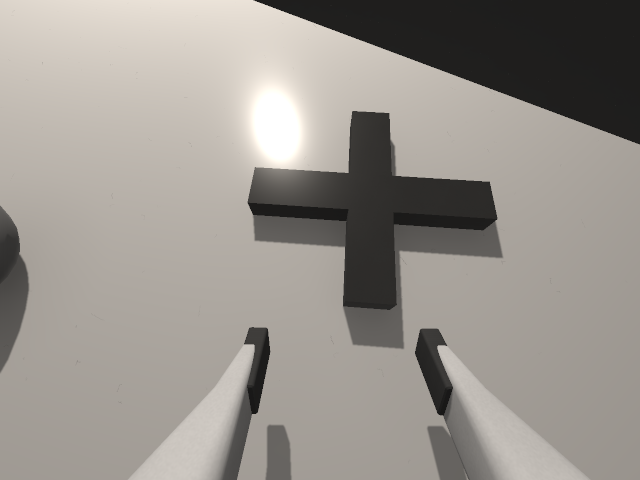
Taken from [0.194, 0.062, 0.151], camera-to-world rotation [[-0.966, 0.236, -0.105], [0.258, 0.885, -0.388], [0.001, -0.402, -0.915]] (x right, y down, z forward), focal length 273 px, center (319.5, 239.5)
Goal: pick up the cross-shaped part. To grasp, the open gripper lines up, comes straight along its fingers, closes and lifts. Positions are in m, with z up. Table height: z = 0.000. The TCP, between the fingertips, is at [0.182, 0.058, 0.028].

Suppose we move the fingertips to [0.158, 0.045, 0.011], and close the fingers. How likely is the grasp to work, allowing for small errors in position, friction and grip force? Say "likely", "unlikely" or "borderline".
borderline
